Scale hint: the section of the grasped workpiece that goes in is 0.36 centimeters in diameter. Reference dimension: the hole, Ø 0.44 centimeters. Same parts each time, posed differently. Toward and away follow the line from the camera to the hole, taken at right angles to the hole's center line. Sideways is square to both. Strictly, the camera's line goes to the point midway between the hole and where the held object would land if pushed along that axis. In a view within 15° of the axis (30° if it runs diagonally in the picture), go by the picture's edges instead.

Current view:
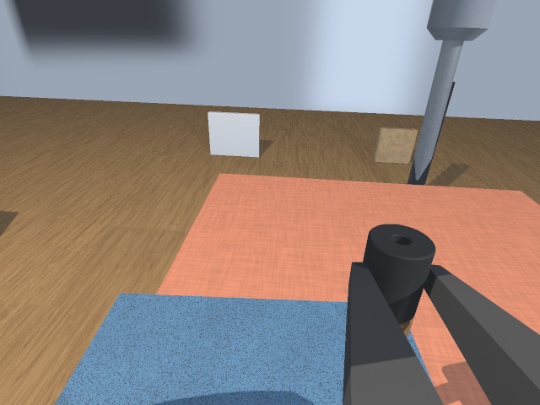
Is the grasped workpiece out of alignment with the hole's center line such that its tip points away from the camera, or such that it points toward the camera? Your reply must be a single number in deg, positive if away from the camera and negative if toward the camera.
0
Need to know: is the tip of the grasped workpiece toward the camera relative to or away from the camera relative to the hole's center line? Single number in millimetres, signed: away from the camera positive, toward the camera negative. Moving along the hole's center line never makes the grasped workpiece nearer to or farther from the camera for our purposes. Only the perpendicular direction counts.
0.0
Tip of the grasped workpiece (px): (417, 179)
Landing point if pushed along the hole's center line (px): (401, 239)

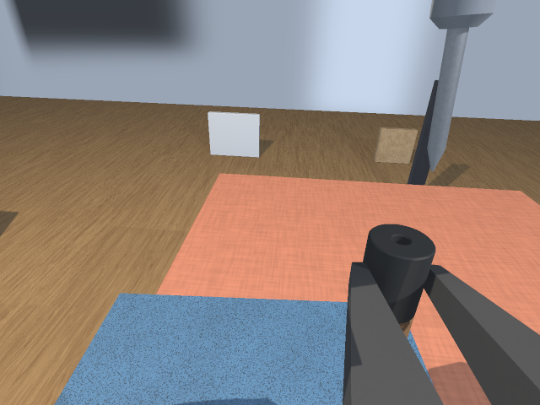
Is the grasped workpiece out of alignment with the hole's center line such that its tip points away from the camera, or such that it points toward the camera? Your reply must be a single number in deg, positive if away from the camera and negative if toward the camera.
3
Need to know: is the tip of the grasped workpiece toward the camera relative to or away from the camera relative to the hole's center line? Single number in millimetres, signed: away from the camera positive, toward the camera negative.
1.4
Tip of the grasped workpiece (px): (432, 171)
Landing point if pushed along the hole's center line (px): (412, 239)

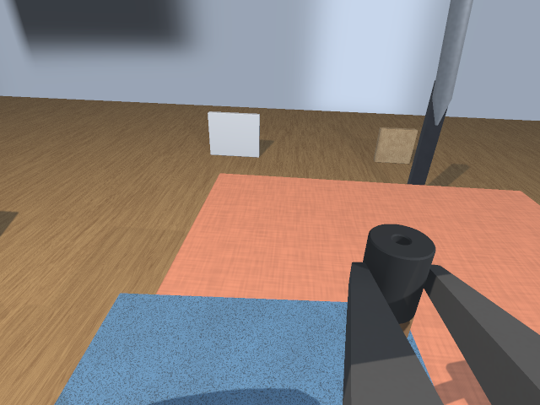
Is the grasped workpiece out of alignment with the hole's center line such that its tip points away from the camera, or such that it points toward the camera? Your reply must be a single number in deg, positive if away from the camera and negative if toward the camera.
2
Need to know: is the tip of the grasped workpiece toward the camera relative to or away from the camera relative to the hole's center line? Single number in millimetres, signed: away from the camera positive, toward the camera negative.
-0.7
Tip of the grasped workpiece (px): (436, 124)
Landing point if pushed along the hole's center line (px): (405, 241)

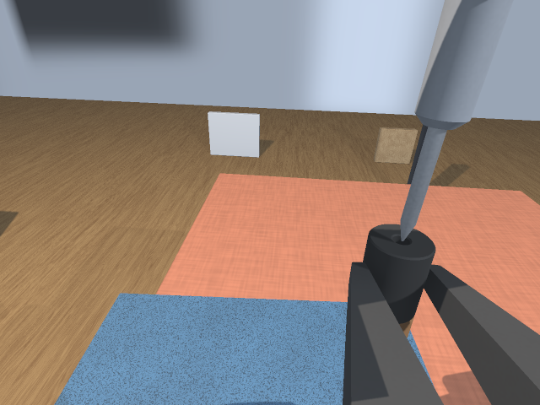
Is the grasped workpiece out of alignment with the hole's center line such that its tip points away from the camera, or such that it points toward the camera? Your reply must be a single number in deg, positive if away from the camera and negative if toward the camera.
1
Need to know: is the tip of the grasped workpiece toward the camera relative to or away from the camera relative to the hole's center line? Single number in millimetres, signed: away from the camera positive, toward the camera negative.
-2.3
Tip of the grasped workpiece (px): (402, 240)
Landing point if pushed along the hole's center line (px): (401, 244)

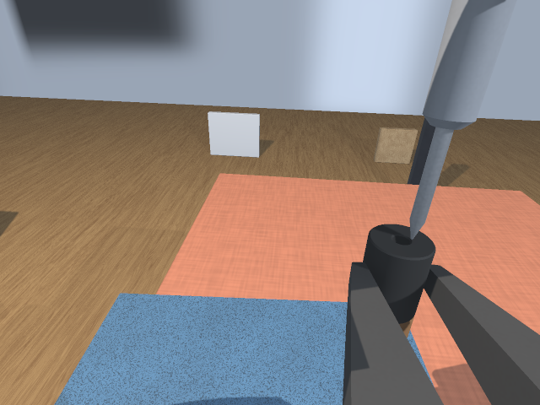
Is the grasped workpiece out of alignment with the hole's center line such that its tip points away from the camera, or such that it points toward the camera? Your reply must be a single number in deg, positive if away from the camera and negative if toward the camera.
-1
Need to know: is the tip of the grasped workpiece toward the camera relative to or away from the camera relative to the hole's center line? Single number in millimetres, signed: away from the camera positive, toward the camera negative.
1.4
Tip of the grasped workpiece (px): (411, 238)
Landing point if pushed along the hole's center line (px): (411, 239)
